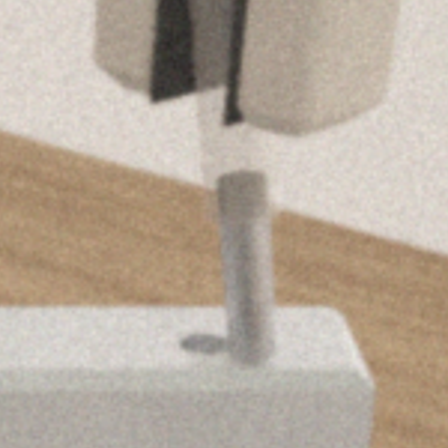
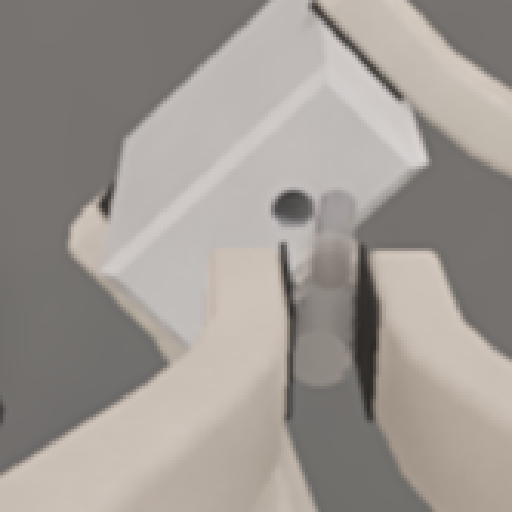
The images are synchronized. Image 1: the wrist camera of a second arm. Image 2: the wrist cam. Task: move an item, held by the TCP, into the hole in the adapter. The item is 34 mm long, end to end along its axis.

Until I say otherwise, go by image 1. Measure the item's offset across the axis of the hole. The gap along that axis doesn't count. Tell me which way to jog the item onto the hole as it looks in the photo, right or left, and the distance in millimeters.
Left, 4 millimeters
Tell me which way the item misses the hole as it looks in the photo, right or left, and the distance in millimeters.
Right, 4 millimeters
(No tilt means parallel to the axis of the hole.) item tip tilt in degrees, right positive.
7
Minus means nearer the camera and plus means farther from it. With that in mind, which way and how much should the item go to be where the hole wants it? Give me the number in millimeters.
+2 mm
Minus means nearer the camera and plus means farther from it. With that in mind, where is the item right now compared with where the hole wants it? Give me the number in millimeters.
-2 mm
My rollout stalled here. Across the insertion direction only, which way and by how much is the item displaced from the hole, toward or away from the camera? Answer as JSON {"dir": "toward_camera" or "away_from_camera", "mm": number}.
{"dir": "toward_camera", "mm": 2}
